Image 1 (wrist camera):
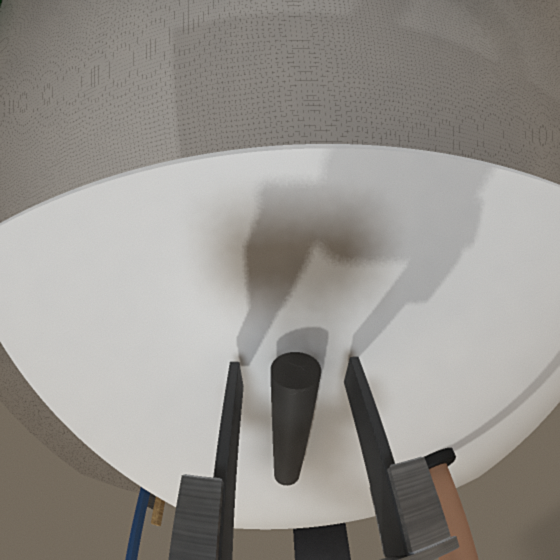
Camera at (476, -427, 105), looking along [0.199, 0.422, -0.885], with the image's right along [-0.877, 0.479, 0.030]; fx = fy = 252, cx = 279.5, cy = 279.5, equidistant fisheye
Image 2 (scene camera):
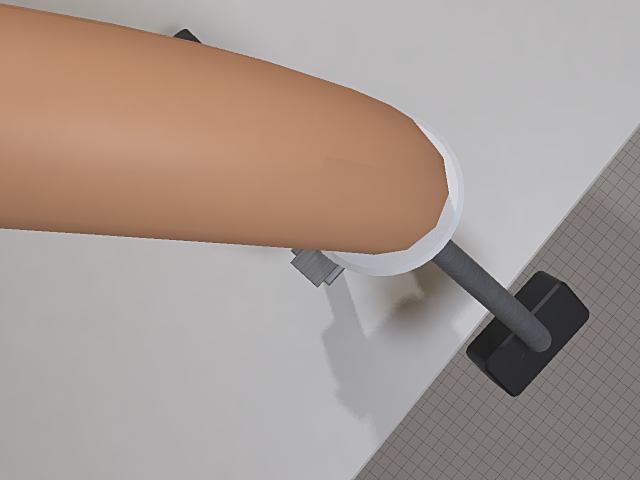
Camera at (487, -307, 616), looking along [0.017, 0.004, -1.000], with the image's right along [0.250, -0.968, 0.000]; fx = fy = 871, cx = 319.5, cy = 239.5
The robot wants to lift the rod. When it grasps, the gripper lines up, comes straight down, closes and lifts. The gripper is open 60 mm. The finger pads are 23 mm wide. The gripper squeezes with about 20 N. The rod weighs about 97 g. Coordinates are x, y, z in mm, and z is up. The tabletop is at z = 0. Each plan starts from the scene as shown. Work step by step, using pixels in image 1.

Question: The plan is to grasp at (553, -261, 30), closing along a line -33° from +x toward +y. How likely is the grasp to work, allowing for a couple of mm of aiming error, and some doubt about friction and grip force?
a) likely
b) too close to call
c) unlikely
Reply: Open fingertips: (251, 453) and (333, 451)
Their height above the table: 30 mm
Way in: clear.
Between the pads: nothing. They close 3 mm short of it.
Answer: c

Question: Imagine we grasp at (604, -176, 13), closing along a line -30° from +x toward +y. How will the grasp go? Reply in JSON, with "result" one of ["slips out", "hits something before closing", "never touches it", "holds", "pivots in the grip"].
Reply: Open fingertips: (256, 473) and (312, 472)
Their height above the table: 13 mm
Way in: clear.
The fingers overlap it by 14 mm from their tips.
Width at the pads: 26 mm
Once gripped, the pads press on it head-on.
Weight: about 97 g
Center of mass: (290, 441), 86 mm horizontally from the middle of where it's gripped
The pads can hold that.
Answer: {"result": "holds"}
